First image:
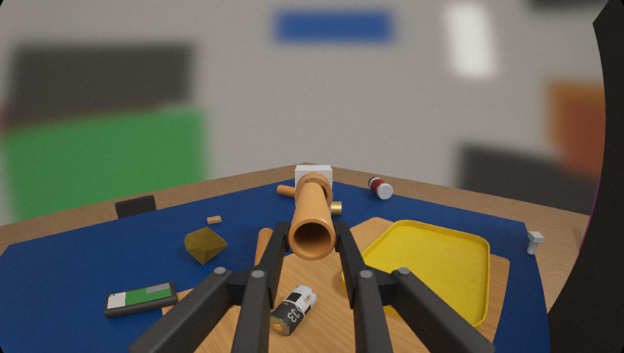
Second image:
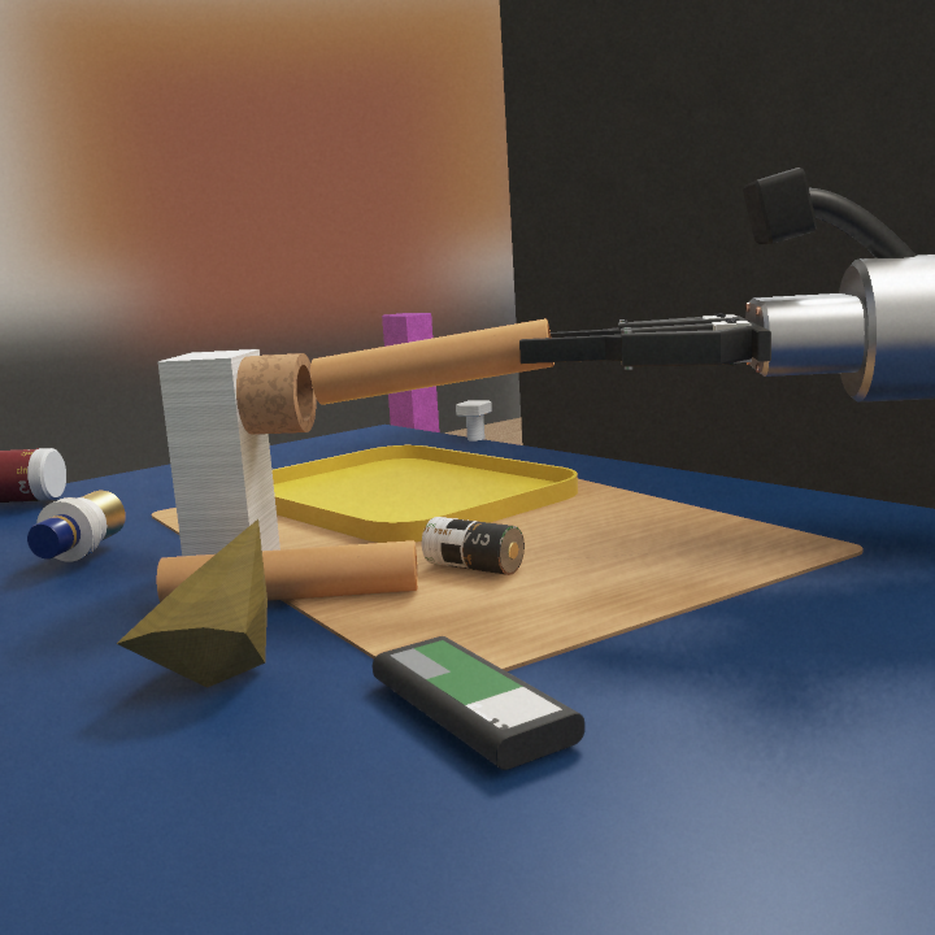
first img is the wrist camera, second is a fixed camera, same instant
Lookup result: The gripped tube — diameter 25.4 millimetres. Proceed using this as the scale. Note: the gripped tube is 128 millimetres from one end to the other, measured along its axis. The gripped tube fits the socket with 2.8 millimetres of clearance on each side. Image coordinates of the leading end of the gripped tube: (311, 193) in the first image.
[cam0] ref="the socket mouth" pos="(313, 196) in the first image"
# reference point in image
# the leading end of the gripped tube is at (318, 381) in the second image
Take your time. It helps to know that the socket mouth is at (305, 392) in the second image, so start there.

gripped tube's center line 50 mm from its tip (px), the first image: (311, 204)
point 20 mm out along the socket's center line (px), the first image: (313, 202)
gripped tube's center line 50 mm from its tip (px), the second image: (406, 366)
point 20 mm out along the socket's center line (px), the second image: (340, 391)
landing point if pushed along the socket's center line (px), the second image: (302, 382)
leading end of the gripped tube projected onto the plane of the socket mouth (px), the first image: (311, 191)
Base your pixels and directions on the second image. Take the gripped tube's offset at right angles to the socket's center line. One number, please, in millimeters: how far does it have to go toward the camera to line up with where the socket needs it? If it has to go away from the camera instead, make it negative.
-2.9 mm
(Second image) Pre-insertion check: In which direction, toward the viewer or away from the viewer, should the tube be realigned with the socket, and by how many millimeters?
Away from the viewer, 2.9 mm
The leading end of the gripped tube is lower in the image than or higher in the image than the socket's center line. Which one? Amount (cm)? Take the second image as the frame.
higher, 0.57 cm
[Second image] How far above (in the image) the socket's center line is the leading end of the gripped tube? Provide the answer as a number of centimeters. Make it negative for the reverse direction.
+0.57
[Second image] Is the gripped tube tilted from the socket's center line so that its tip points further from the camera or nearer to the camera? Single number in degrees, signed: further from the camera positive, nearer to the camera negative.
+1
